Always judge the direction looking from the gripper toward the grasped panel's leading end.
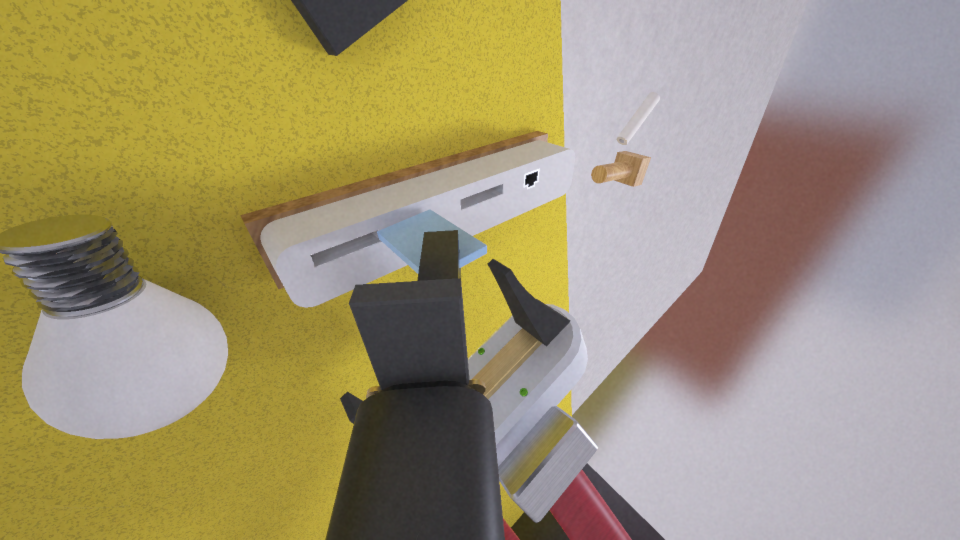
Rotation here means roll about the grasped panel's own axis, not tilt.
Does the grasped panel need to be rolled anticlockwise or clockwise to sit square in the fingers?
Clockwise
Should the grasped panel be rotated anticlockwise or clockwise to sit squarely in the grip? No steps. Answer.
Clockwise
